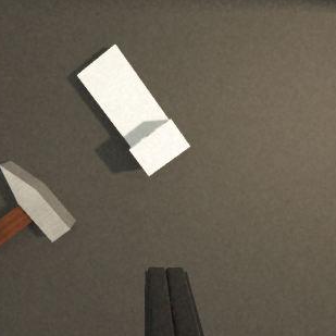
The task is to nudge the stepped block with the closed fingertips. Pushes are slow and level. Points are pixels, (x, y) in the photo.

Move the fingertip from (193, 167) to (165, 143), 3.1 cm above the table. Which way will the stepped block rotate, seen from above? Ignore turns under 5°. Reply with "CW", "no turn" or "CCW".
no turn
